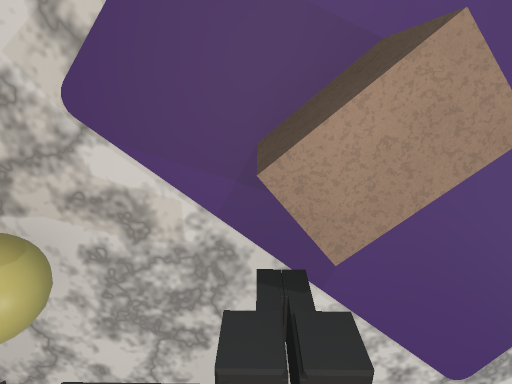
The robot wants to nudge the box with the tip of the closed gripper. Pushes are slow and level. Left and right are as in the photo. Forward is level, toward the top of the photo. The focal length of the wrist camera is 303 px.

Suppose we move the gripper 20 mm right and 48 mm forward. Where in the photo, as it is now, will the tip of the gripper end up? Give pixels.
[336, 188]

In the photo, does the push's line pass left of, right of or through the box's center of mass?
Through it

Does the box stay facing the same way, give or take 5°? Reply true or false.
true
